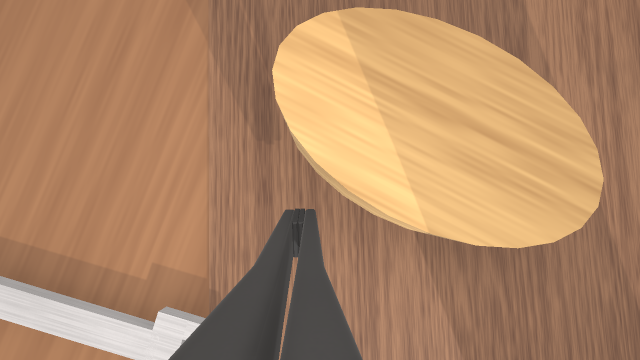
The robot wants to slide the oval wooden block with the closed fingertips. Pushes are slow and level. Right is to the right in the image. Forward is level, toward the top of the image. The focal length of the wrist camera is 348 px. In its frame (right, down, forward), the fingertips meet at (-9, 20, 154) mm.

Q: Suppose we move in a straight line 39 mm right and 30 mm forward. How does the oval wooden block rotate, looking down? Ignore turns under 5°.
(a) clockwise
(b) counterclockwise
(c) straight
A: c

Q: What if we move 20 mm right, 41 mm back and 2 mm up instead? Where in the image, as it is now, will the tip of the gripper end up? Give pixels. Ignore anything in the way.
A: (347, 321)
